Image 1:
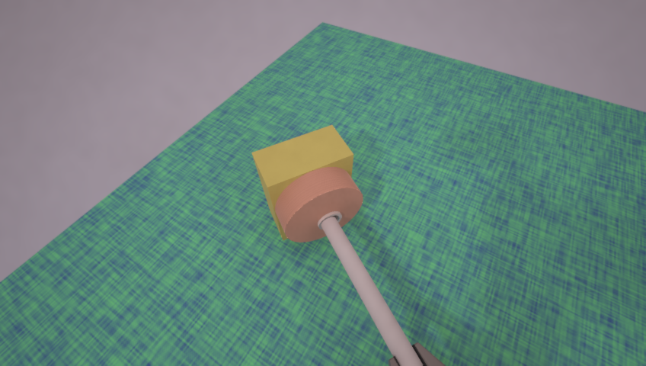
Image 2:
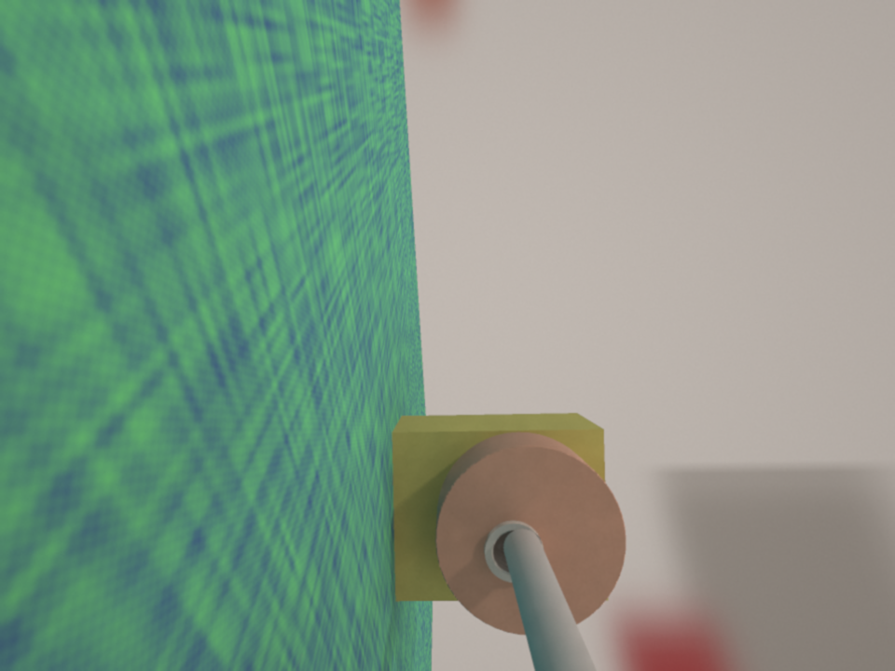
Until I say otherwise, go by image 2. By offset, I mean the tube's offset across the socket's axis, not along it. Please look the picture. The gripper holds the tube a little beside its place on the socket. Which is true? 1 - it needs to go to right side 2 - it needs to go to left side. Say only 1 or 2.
2
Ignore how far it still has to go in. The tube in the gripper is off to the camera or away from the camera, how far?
To the camera, 2 mm.
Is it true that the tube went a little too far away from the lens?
No
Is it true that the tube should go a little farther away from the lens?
Yes
